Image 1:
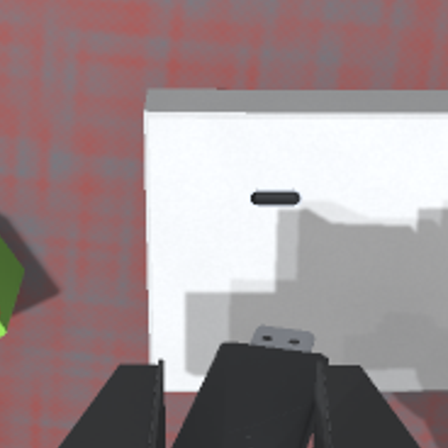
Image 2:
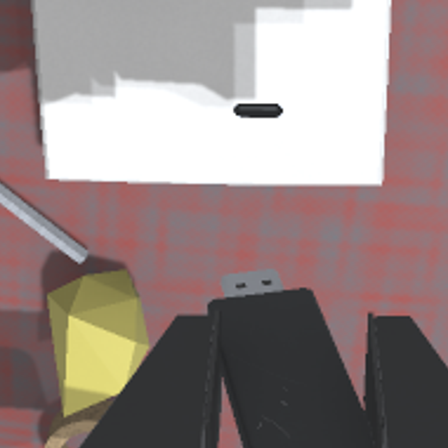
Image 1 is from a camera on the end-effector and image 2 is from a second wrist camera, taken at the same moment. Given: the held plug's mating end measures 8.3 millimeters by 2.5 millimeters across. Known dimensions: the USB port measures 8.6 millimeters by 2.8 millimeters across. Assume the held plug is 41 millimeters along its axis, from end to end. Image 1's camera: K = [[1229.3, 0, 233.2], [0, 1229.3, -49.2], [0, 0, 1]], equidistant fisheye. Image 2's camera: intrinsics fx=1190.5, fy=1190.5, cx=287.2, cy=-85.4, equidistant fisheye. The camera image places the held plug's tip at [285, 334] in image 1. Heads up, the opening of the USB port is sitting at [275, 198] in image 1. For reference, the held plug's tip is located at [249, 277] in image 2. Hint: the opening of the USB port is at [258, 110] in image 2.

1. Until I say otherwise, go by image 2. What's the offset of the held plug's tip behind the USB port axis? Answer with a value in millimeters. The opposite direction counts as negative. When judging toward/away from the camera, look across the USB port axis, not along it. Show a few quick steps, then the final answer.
Image 2: tip at [249, 277], USB port at [258, 110]
Image 1: tip at [285, 334], USB port at [275, 198]
Let g be the gap along the axis, d the offset away from image 2's camera, and s the offset to the right in image 2
s ≈ 0.1 mm
In image 2 it looks 23.7 mm out along the axis: 0.46 g + 0.89 d = 23.7
In image 1 it looks 18.9 mm out along the axis: 0.47 g - 0.88 d - 0.11 s = 18.9
Solving: g = 45.8 mm, d = 3.0 mm
=> 3.0
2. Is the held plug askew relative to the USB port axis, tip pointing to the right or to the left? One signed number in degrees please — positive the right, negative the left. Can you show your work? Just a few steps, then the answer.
Tip at [249, 277]
30 mm back along its center line: [300, 420]
If it were straight, that would be at [241, 420]
The difference has a component of 58.9 px to the right
At about 8.4 px/mm, that's 58.9 / 8.4 = 7.0 mm
Its tail end leans asin(7.0 / 30) = 13° that way, so its tip points to the left
=> -13
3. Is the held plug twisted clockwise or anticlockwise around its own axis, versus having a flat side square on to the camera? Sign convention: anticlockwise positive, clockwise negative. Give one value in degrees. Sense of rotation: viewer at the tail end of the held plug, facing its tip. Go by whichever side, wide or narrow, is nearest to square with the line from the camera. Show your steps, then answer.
Across its tip, its midline runs from [220, 281] to [277, 274]
Square to the camera, that would run from [221, 286] to [276, 268]
So it's rolled about 15° clockwise
=> -15
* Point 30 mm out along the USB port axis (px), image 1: [280, 291]
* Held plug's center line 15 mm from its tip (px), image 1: [261, 396]
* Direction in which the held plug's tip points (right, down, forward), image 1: [0.24, -0.25, 0.94]
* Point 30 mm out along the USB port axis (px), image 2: [252, 201]
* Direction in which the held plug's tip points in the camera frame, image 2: [-0.23, -0.32, 0.92]
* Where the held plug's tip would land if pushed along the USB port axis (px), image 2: [257, 124]
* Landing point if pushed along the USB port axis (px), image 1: [276, 183]
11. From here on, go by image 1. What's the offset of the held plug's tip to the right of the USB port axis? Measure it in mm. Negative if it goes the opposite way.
0.3
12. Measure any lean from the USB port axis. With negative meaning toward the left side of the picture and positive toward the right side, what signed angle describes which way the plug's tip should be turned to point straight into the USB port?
-13°
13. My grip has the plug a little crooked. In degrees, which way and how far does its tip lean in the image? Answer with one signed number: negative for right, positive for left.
-13°
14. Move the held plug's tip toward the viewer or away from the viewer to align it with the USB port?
Away
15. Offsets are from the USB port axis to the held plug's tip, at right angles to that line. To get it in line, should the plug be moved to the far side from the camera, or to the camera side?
To the far side from the camera, 2.8 mm.
